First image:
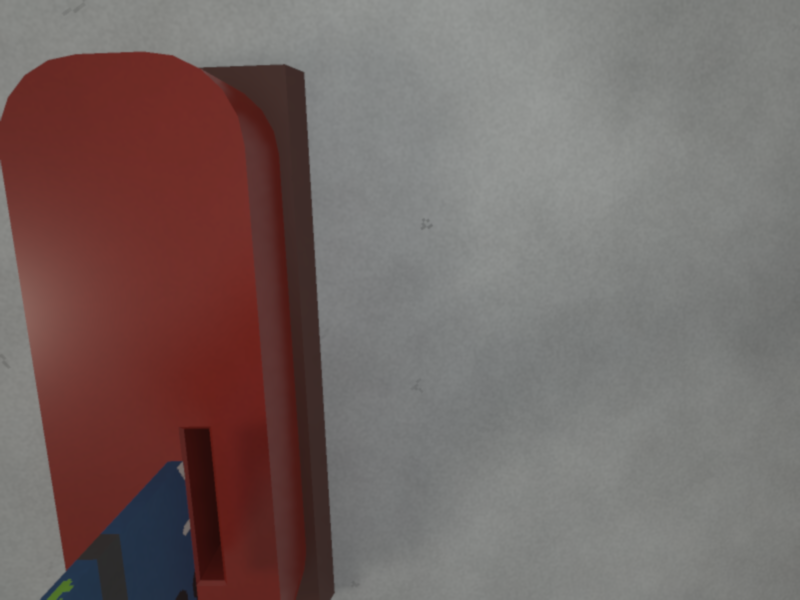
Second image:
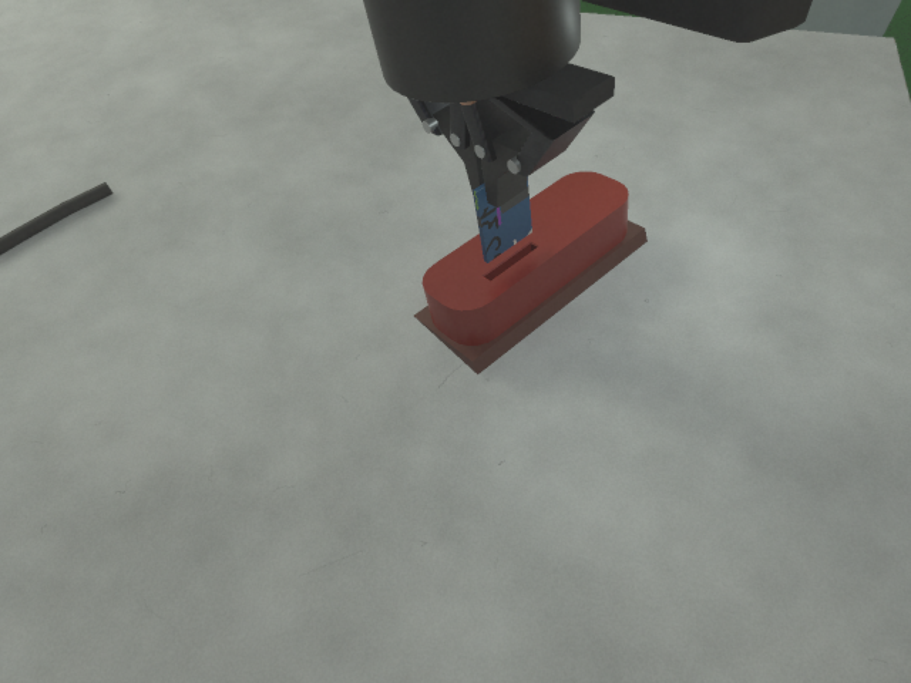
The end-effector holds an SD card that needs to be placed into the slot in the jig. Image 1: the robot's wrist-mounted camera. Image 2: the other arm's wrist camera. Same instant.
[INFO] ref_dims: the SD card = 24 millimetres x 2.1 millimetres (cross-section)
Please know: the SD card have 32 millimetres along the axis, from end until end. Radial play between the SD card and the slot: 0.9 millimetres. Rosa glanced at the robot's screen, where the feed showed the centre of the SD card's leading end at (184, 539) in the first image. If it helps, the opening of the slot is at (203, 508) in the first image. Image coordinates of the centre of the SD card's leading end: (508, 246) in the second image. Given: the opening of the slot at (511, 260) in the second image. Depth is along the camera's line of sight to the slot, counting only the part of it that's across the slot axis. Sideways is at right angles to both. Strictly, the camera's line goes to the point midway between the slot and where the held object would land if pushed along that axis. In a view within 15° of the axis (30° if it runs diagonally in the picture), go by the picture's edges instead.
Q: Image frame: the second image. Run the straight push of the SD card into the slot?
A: Yes. It's lined up and straight, so guide it straight in.
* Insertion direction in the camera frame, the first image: [0.03, -0.19, 0.98]
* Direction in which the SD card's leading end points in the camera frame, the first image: [0.03, -0.19, 0.98]
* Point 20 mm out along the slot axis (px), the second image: (506, 219)
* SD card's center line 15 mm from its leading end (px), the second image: (504, 215)
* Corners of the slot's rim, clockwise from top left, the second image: (483, 275), (530, 242), (537, 246), (490, 280)
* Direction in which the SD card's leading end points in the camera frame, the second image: [0.16, 0.67, 0.72]
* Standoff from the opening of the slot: 7 mm
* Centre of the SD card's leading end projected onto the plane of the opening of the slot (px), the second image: (510, 261)
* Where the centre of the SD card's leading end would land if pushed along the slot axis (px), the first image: (203, 510)
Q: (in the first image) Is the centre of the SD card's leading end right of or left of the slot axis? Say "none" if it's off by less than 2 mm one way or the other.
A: none
